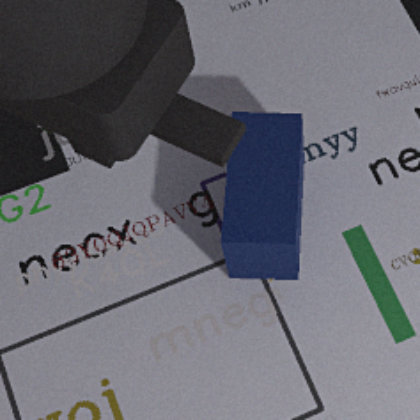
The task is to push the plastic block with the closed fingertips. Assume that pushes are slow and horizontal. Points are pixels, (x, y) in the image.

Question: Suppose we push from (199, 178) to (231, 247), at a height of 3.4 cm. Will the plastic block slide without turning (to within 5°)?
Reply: No
